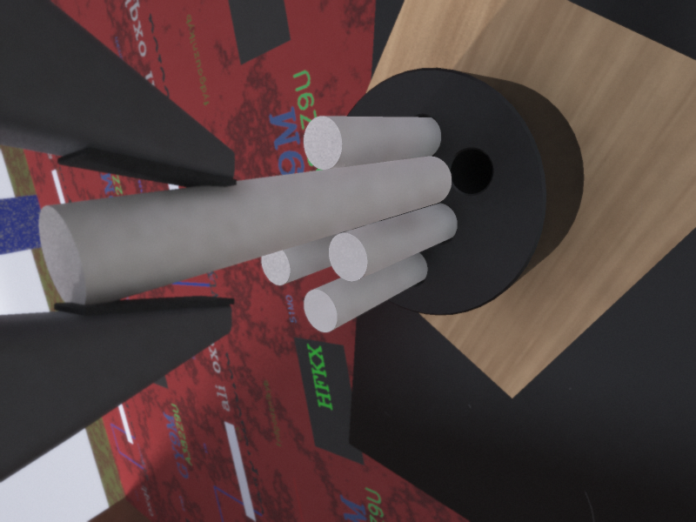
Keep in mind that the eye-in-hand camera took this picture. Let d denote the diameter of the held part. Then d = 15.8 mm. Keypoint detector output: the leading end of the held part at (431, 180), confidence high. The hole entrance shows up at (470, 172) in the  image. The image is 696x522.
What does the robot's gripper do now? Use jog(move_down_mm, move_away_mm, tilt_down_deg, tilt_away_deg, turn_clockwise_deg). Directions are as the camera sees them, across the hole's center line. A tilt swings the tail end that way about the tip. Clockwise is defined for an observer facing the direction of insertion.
jog(0.0, 0.0, 0, 0, 0)
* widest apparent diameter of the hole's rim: 45 px
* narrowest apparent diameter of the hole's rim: 42 px
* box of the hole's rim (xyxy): [449, 149, 491, 194]
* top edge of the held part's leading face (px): (427, 159)
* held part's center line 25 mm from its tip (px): (389, 189)
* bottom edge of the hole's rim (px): (473, 193)
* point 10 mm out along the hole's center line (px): (458, 174)
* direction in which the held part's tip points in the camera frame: [0.63, -0.24, 0.74]
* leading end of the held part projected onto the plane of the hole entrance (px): (470, 171)
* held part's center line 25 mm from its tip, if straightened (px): (389, 189)
